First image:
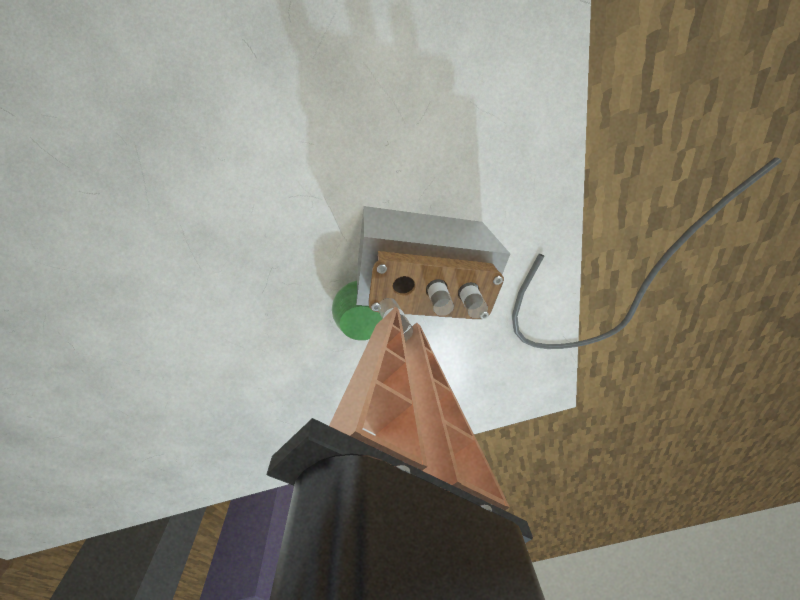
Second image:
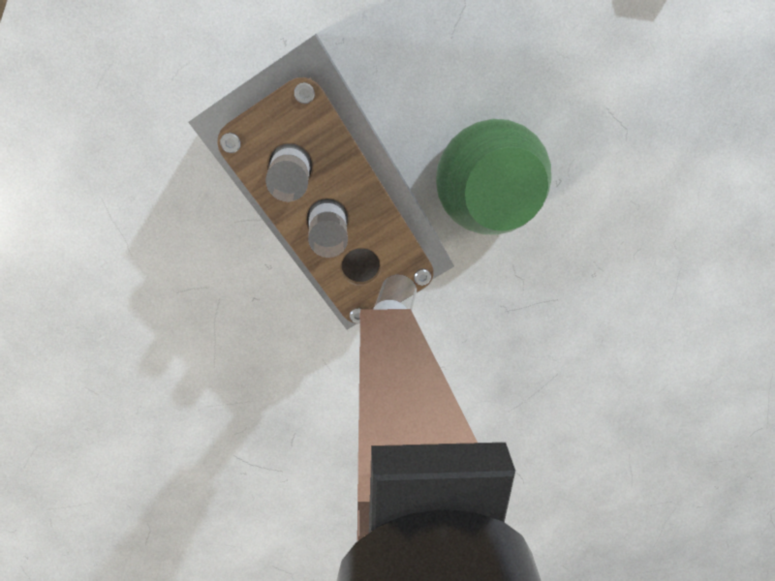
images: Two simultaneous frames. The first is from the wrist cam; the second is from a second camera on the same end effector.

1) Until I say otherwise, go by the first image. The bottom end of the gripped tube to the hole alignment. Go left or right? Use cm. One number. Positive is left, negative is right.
-1.27
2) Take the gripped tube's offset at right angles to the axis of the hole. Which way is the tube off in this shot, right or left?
It's off to the left.
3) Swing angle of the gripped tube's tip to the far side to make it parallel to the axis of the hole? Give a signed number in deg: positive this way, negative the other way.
-14
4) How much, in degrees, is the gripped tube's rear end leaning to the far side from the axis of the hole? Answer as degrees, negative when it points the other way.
-14
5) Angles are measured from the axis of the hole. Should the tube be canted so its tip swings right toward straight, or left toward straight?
Right
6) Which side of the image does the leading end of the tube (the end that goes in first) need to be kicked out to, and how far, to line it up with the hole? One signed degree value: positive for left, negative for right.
-9°
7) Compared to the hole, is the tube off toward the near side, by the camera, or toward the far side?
Toward the far side, 5.8 mm.
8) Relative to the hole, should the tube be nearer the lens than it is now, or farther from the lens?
Nearer
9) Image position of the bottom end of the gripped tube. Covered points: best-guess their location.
(387, 306)
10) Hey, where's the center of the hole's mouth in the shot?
(403, 286)
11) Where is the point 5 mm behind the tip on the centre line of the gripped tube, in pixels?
(389, 309)
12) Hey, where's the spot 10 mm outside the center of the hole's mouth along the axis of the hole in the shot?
(405, 294)
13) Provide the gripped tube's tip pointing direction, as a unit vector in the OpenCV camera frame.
[-0.23, -0.33, 0.92]
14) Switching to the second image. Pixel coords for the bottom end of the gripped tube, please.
(399, 289)
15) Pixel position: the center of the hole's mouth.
(361, 267)
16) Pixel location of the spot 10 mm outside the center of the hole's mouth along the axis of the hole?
(362, 277)
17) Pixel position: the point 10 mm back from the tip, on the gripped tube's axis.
(395, 302)
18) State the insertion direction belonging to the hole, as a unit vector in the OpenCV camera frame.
[-0.11, -0.43, 0.89]
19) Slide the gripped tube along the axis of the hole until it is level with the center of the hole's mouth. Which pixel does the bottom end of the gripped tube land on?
(395, 275)
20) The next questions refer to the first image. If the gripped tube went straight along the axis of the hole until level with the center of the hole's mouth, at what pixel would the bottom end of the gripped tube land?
(386, 296)
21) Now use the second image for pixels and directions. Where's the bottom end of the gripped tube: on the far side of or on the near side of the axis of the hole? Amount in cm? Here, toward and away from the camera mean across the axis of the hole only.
Far side, 0.68 cm
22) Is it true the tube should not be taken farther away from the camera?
Yes
